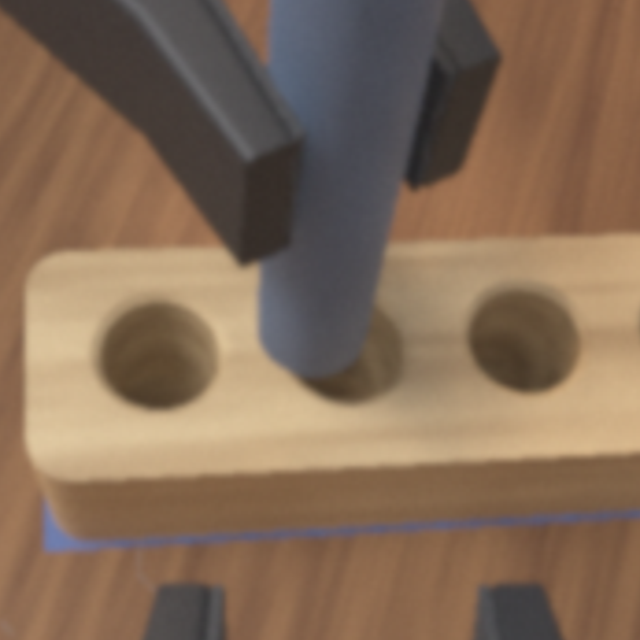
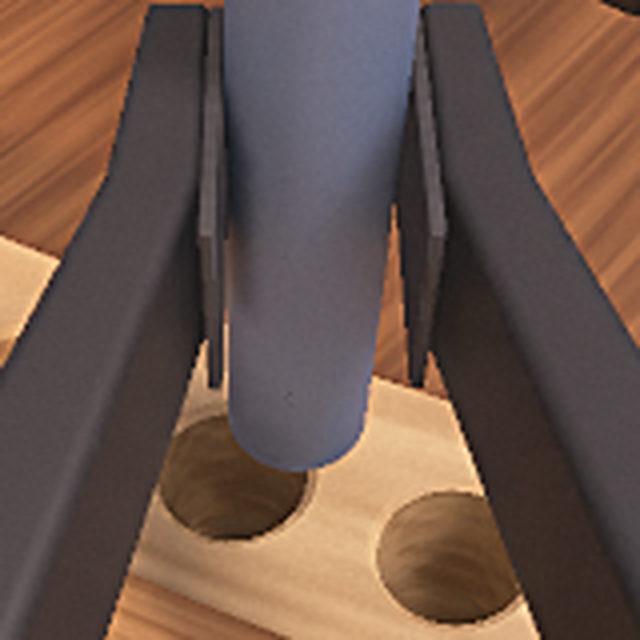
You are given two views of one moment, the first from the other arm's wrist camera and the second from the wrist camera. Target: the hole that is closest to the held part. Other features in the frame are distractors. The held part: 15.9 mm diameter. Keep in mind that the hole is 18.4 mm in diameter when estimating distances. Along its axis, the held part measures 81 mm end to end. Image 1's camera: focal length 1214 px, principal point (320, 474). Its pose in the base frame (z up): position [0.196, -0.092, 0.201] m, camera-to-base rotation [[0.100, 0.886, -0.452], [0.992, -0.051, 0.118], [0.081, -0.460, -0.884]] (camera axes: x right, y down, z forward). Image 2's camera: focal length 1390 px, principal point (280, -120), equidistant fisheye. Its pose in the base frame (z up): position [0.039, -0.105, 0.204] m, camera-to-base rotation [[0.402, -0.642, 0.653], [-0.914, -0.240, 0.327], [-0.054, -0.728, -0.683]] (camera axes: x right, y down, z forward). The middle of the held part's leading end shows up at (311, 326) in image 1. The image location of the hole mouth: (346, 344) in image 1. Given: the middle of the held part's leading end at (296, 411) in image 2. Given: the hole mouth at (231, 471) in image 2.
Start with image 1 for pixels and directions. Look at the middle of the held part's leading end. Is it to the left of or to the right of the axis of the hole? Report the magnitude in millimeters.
Left, 6 mm
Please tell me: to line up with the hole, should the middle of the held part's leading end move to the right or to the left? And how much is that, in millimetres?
Right, 6 mm
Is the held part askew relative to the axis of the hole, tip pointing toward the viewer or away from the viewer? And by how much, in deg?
0°
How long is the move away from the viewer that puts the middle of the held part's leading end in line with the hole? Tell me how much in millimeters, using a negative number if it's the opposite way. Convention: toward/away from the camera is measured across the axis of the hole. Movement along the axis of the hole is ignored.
5
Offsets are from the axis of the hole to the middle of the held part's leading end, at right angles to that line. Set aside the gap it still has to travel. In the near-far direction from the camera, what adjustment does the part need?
Move it farther from the camera.
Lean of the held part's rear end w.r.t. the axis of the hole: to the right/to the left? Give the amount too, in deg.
Left, 2°
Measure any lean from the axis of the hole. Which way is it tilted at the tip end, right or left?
right
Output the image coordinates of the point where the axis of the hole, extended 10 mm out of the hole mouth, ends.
(354, 315)
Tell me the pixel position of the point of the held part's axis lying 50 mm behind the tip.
(341, 110)
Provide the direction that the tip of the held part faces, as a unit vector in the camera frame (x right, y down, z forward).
[-0.07, 0.34, 0.94]
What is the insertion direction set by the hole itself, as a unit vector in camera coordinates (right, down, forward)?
[-0.09, 0.33, 0.94]
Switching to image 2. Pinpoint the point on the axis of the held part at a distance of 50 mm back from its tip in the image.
(315, 115)
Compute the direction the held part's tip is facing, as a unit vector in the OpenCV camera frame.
[-0.02, 0.80, 0.60]
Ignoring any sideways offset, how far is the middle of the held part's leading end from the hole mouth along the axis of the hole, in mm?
14 mm
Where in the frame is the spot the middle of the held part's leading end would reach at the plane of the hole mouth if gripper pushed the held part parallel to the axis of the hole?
(295, 469)
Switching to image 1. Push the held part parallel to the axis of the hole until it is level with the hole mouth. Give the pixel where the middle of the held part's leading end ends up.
(304, 366)
